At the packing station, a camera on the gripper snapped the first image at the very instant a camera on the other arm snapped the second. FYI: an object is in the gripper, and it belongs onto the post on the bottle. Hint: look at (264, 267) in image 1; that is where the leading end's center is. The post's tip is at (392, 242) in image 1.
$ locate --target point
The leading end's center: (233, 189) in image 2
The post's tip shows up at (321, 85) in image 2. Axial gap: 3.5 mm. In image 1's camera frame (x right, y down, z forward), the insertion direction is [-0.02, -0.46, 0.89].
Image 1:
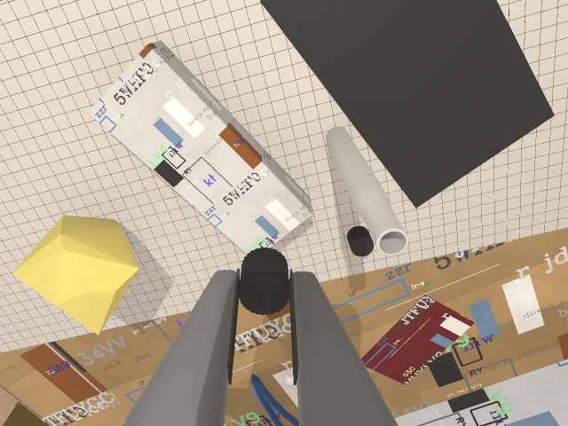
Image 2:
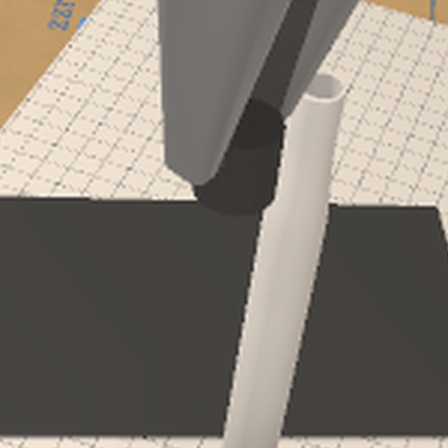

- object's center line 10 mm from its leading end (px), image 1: (264, 284)
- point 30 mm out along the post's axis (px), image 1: (422, 299)
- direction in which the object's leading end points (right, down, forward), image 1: [-0.02, -0.44, 0.90]
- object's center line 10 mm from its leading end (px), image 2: (239, 146)
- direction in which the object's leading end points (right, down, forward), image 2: [-0.09, 0.69, 0.72]
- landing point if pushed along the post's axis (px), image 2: (231, 203)
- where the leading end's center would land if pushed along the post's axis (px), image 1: (264, 261)
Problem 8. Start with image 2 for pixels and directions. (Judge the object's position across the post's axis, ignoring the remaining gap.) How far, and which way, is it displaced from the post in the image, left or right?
13.4 mm left
